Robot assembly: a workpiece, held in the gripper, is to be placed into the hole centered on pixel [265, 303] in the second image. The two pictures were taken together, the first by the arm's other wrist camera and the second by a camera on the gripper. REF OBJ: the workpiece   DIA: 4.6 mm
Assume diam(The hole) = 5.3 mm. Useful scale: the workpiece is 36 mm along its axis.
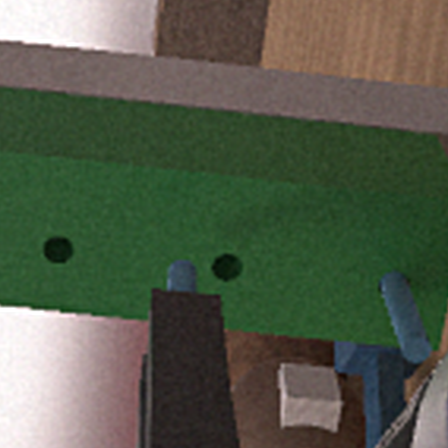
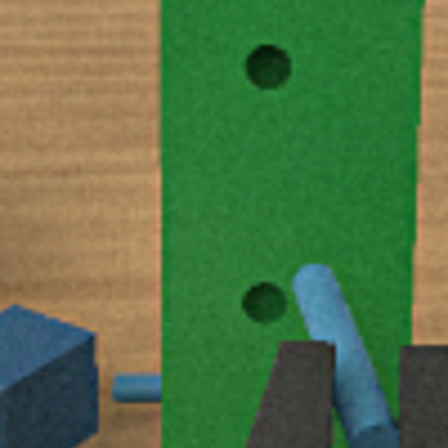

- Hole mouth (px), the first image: (227, 267)
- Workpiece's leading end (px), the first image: (182, 273)
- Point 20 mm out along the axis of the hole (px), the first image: (234, 336)
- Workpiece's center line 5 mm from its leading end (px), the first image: (182, 286)
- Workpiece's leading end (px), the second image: (314, 283)
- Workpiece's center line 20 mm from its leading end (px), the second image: (346, 367)
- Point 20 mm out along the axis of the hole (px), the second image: (261, 392)
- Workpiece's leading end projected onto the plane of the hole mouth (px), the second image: (313, 235)
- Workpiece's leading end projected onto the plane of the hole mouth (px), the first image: (181, 234)
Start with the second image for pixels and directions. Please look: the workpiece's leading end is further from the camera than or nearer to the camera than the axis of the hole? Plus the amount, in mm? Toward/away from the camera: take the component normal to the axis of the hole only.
8.5 mm nearer
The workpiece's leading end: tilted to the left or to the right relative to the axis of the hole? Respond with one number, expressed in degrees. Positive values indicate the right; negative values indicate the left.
-8
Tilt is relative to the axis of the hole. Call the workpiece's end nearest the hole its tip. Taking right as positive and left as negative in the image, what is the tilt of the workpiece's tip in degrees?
-8°
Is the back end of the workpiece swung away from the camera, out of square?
No
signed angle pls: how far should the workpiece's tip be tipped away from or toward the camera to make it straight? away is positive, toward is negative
-3°
